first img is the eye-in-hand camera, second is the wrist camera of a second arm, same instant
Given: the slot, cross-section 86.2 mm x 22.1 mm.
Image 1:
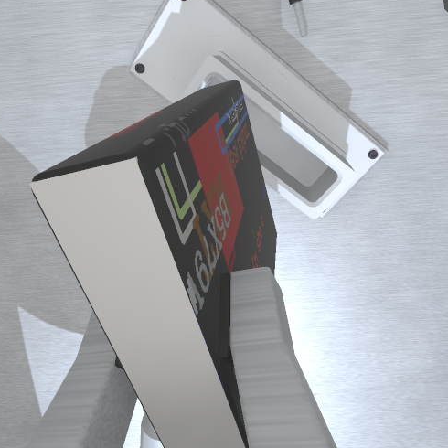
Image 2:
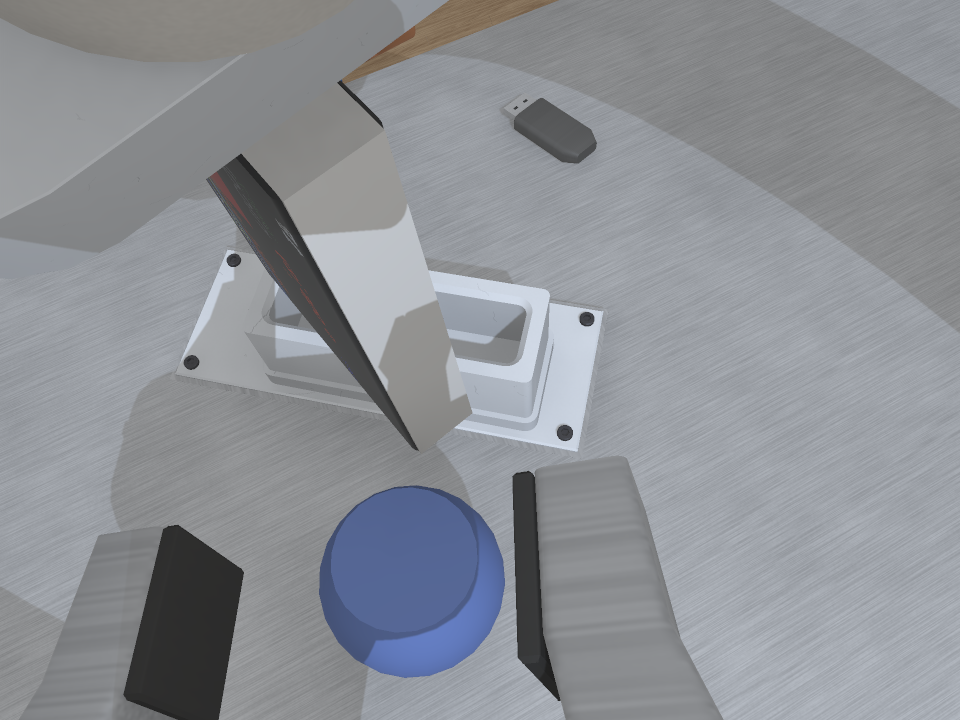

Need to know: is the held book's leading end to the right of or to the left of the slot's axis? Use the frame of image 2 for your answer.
Left
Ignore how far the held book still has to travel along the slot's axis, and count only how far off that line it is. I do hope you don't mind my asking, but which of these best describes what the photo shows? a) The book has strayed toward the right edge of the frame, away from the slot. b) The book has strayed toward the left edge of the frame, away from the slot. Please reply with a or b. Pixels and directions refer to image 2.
b
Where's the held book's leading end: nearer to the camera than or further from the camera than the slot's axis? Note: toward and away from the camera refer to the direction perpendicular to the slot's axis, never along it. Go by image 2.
Nearer
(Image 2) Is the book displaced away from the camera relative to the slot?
No
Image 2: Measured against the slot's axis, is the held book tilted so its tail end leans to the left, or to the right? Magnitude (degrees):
2.9 deg left
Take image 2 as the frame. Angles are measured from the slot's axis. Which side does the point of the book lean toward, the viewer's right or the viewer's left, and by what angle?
The viewer's right, 2.9°
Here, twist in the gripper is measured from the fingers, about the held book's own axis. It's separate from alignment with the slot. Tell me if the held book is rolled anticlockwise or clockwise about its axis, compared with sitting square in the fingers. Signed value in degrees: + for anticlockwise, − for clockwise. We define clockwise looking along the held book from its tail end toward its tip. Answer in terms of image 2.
-1.1
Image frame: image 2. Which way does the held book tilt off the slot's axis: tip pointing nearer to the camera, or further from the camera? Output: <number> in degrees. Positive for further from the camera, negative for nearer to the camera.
1.3
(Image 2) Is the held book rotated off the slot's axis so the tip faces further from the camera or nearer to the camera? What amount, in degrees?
1.3 deg further
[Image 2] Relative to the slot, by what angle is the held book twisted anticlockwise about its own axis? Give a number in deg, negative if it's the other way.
-38.3
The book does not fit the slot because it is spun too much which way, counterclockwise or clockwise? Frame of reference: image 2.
clockwise
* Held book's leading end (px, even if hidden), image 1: [240, 169]
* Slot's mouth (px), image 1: [266, 144]
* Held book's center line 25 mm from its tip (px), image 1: [234, 185]
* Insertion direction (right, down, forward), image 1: [0.07, -0.41, 0.91]
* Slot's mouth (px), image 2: [395, 310]
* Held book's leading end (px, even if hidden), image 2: [364, 335]
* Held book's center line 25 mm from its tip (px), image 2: [344, 298]
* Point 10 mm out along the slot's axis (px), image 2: [390, 295]
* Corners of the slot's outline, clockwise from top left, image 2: [285, 263], [528, 303], [514, 362], [264, 318]
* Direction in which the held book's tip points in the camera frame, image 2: [0.10, 0.40, 0.91]
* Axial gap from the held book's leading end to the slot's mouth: 11.1 mm
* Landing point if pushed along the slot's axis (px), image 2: [370, 351]
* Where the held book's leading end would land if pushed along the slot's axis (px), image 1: [241, 163]
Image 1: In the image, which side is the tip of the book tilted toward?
Right
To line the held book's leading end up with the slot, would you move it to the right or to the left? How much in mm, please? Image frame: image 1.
13.1 mm right
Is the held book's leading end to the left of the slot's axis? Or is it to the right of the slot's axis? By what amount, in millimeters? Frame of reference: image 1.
13.1 mm left
